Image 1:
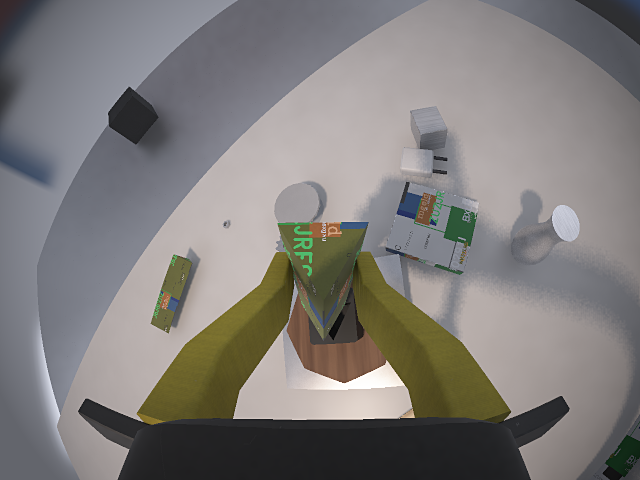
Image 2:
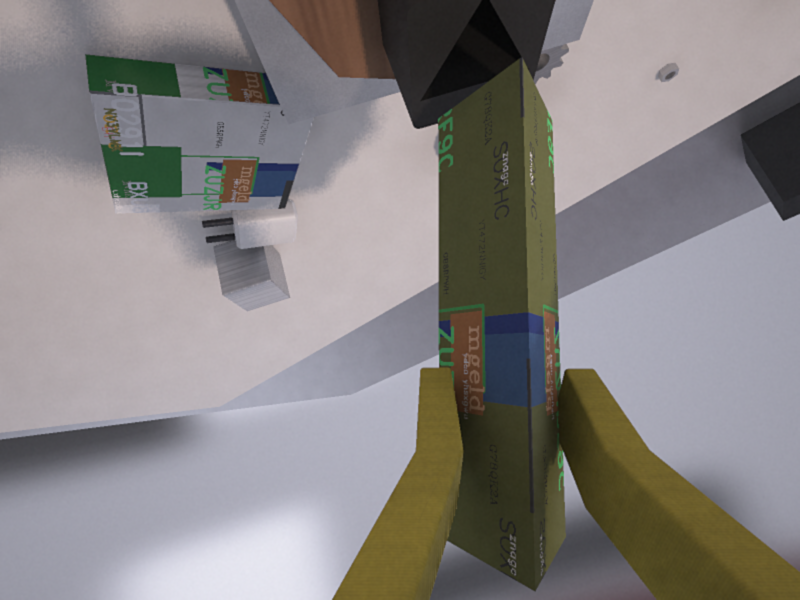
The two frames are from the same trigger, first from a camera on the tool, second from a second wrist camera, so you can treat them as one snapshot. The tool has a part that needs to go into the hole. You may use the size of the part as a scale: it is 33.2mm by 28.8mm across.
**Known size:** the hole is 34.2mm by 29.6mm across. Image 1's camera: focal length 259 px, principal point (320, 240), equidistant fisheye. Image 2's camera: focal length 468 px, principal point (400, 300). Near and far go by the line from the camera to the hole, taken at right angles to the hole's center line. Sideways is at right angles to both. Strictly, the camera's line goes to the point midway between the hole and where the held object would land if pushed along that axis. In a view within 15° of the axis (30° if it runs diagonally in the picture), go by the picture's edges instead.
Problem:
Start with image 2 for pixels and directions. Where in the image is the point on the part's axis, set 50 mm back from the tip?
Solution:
(506, 284)

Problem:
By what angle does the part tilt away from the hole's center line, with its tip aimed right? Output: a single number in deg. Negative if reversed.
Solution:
21

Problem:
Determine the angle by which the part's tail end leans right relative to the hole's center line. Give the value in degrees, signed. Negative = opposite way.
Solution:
-21

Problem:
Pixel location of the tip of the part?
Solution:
(502, 101)

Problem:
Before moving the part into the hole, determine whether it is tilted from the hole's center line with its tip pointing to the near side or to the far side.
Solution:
near side

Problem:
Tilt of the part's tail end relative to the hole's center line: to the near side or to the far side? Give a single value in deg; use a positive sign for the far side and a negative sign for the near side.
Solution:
4

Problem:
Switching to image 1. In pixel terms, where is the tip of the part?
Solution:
(323, 316)

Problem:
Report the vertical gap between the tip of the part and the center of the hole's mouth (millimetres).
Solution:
15 mm

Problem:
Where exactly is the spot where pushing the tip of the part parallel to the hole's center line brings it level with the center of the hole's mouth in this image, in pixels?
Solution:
(329, 315)

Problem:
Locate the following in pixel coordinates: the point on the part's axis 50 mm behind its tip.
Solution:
(323, 298)

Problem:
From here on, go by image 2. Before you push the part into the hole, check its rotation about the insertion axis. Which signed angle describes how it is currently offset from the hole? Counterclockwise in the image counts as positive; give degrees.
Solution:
-3°

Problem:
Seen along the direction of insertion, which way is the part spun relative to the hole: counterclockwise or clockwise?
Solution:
It's spun clockwise.

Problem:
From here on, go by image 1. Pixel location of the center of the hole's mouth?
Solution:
(331, 316)

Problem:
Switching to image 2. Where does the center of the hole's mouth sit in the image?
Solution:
(477, 59)

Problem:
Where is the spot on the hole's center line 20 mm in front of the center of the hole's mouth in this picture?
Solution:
(503, 115)

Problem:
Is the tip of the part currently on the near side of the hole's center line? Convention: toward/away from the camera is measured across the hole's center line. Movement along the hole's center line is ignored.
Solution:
no

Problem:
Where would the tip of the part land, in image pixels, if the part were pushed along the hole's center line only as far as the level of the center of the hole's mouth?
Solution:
(483, 59)
